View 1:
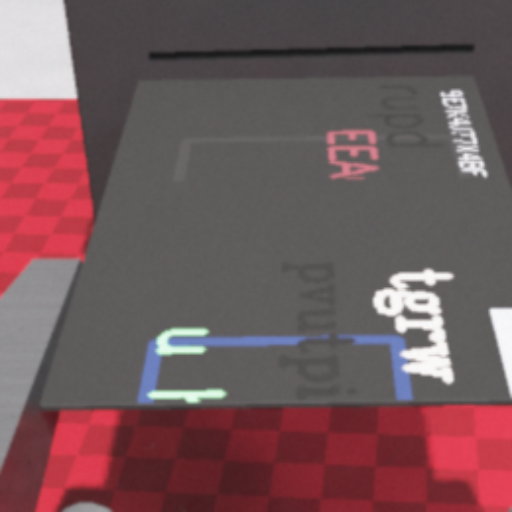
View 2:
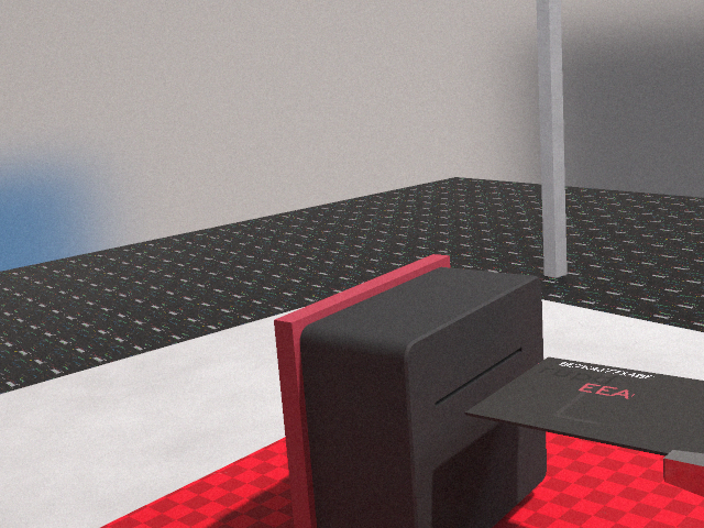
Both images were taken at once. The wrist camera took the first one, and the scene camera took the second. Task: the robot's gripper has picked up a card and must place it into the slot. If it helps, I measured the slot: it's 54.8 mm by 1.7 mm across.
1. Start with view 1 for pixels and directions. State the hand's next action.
Move the card 1 mm right and 1 mm toward the camera. Then push it straight in.
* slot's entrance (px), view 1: (311,53)
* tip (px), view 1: (306,80)
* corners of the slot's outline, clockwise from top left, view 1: (152,52), (470,43), (470,53), (153,62)
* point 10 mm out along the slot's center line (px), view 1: (311,75)
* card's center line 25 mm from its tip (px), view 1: (306,146)
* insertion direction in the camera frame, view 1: [0.00, -0.55, 0.84]
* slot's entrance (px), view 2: (481,375)
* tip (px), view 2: (509,383)
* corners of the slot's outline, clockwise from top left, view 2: (436,401), (520,347), (521,352), (436,407)
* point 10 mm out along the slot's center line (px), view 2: (510,380)
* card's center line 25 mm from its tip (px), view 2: (586,397)
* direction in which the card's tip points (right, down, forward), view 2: [-0.80, -0.08, 0.60]
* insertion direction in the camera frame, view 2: [-0.80, -0.08, 0.60]
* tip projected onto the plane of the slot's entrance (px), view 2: (480,378)
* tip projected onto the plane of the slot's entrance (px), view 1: (305,57)

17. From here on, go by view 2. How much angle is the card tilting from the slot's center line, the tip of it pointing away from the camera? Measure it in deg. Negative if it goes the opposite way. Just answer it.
0.0
